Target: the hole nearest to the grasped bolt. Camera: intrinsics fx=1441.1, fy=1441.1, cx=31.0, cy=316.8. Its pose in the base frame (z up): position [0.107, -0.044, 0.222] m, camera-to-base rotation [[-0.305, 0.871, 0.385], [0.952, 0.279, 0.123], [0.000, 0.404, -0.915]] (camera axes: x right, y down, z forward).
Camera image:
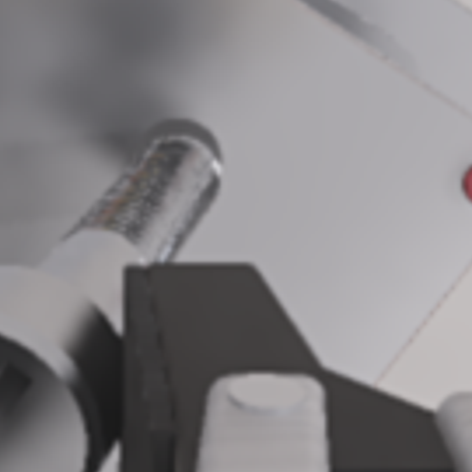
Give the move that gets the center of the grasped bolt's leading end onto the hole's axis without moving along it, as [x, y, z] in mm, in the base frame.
[-0.4, 0.0, 0.0]
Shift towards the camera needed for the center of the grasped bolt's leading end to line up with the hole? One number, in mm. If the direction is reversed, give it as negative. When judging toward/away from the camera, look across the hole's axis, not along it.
0.3
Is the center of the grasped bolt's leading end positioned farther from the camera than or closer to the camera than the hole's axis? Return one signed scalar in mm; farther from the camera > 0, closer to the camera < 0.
0.3
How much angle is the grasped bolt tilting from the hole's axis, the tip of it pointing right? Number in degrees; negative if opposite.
18.2
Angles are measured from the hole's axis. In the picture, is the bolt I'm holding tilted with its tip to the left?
No
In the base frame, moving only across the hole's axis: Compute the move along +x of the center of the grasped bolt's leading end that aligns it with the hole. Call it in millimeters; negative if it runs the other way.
-0.4
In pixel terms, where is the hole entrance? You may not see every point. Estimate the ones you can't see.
[176, 161]
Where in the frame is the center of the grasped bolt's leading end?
[179, 176]
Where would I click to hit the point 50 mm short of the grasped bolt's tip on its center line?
[35, 357]
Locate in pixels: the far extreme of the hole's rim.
[189, 201]
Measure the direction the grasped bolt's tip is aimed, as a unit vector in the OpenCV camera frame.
[0.33, -0.38, 0.86]
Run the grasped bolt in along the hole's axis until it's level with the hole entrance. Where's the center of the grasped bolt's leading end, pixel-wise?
[175, 164]
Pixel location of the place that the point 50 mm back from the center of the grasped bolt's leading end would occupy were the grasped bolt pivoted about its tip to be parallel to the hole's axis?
[237, 370]
